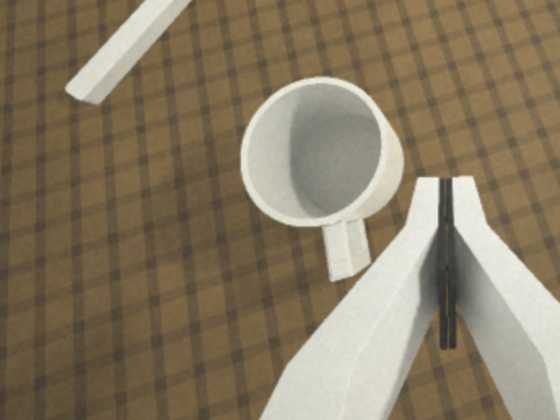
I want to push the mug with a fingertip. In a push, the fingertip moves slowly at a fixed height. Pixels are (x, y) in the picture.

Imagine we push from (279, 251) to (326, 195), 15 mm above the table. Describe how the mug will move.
It slides along with almost no turn.
